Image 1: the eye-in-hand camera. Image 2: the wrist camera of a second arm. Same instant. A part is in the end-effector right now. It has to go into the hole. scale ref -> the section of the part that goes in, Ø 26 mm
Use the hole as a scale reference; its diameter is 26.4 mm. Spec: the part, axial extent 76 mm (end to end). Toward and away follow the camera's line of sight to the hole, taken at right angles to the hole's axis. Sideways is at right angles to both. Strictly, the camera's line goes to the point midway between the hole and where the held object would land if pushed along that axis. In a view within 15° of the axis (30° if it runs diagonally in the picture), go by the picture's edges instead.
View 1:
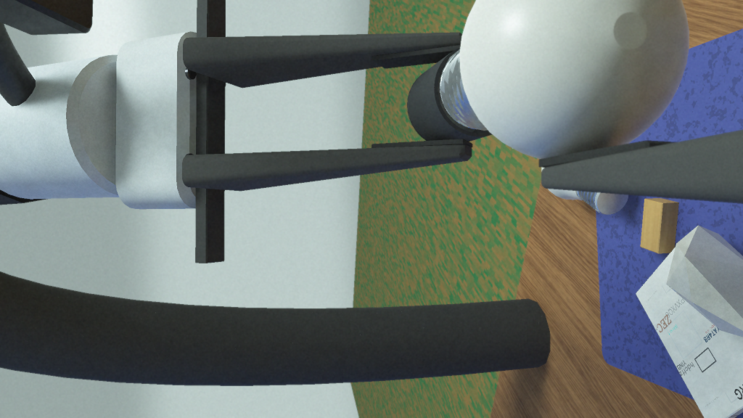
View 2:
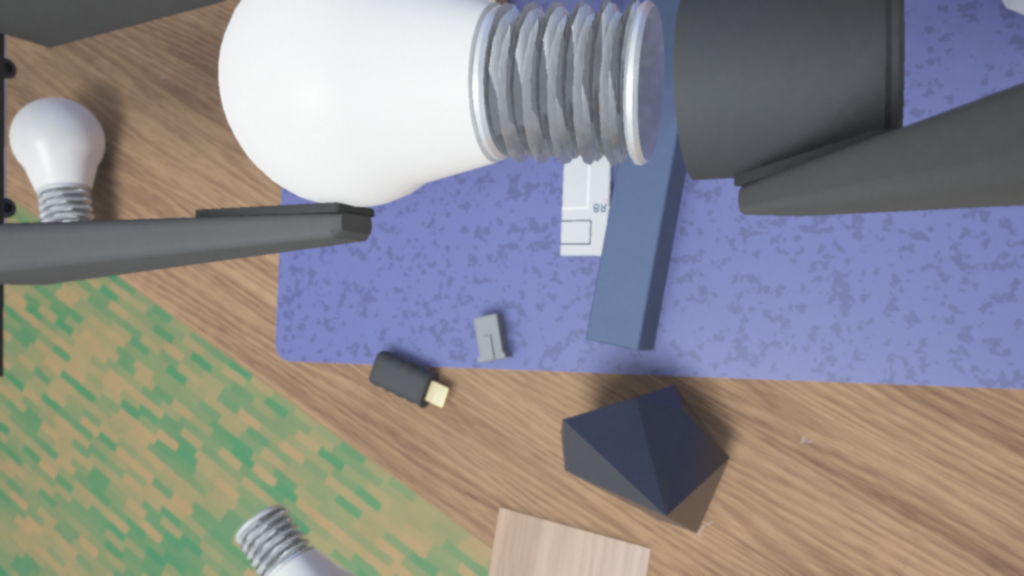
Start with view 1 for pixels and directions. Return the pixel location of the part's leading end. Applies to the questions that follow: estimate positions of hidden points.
(479, 87)
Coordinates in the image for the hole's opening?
(477, 90)
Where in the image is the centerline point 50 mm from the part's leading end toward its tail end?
(558, 58)
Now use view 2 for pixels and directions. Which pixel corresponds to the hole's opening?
(692, 88)
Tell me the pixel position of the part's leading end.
(651, 85)
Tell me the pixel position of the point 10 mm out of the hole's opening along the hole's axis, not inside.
(630, 94)
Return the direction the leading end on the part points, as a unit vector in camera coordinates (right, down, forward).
[0.94, 0.09, -0.32]
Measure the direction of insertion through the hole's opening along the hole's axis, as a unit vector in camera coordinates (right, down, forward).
[0.92, 0.00, -0.39]
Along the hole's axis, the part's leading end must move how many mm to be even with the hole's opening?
6.0 mm
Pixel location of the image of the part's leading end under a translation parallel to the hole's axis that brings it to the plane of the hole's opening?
(689, 81)
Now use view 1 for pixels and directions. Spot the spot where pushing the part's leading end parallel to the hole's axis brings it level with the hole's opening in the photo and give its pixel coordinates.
(471, 92)
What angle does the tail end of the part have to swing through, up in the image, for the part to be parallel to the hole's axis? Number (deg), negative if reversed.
2
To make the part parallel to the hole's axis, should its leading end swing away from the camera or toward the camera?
toward
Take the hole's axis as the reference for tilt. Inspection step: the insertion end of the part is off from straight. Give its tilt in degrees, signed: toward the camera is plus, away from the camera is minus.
-6°
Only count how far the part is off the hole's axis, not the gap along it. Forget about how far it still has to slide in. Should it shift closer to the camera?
No
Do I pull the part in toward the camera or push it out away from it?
Push it out away from the camera, 2.1 mm.
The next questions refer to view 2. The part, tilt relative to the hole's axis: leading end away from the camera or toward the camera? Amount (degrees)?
away, 3°
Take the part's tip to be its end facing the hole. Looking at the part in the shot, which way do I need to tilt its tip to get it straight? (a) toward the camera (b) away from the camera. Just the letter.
a
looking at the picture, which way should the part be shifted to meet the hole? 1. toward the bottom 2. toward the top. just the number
1
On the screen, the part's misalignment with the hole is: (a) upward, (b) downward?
(a) upward
